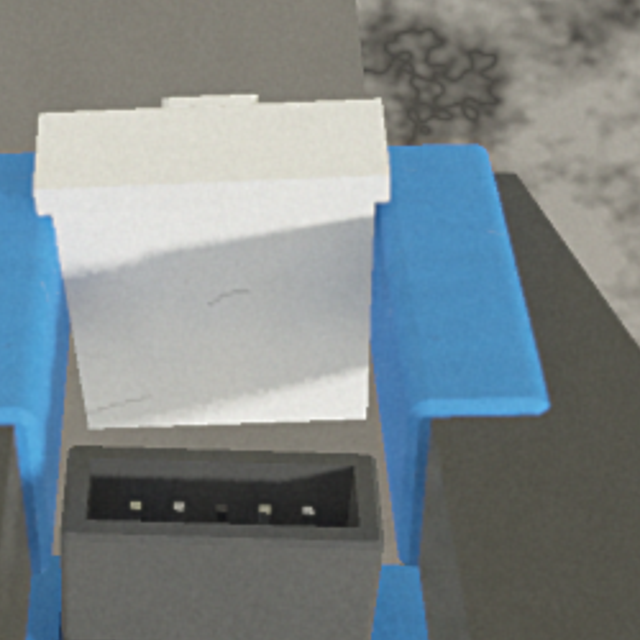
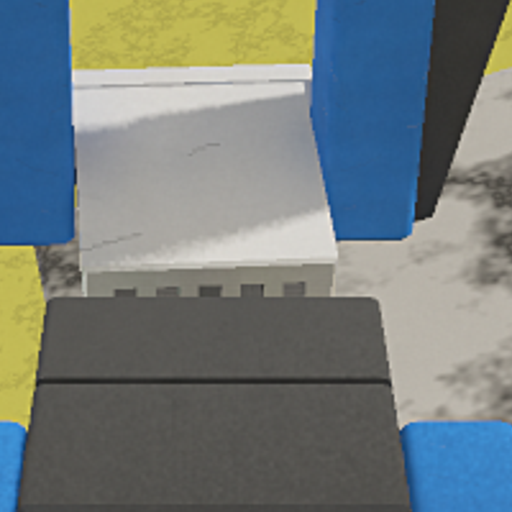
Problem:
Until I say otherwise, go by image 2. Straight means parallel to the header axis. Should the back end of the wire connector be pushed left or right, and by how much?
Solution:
Right, 5°
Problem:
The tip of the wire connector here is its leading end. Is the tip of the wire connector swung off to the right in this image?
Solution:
Yes.
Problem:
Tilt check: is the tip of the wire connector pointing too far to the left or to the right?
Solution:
right
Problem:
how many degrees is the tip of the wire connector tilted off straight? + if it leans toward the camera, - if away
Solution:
-12°
